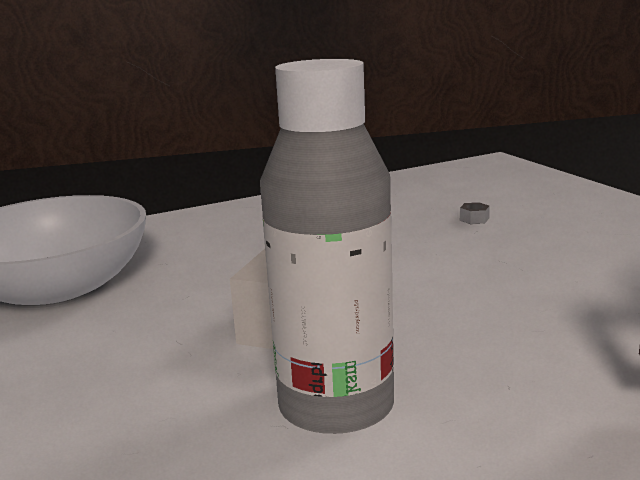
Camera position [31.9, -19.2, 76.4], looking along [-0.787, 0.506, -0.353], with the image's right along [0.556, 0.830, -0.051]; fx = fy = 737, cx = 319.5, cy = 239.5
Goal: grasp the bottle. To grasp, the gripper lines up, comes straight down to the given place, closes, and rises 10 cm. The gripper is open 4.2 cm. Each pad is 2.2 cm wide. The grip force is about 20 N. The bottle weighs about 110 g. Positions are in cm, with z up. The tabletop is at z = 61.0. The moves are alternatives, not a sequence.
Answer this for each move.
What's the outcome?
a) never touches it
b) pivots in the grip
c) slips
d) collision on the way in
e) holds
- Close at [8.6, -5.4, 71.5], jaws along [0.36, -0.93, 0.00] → a
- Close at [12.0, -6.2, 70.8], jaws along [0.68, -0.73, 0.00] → e
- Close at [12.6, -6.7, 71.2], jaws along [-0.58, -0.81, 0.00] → e
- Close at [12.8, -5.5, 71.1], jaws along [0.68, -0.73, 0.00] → e
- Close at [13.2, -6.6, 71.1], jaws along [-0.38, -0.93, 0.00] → e
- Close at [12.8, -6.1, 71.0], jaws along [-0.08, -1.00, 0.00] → e
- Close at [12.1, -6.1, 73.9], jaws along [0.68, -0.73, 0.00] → a
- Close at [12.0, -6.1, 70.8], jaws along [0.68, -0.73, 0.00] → e
